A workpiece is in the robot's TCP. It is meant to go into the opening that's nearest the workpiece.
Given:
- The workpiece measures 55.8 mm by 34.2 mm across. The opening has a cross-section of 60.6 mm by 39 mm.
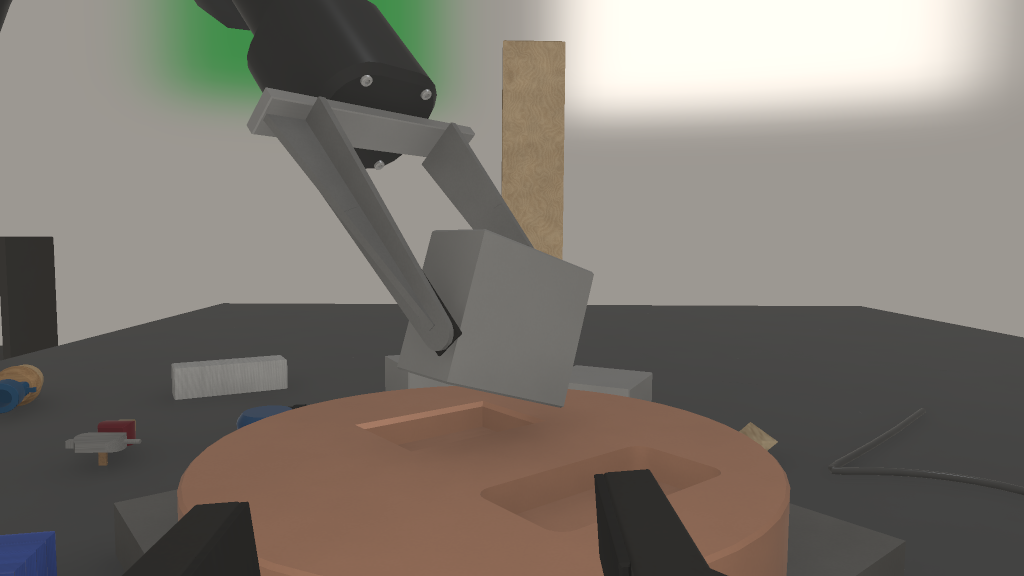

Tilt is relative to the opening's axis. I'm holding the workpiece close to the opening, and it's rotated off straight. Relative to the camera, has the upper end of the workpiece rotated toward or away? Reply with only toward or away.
away
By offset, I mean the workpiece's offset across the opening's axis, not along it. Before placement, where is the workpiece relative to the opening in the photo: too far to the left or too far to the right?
It's too far to the right.
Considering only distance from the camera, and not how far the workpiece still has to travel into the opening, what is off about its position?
It is too close to the camera
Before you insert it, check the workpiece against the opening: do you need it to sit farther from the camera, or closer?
Farther
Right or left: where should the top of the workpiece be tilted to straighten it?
left
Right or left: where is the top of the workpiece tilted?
right
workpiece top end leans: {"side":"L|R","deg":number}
{"side":"R","deg":14}
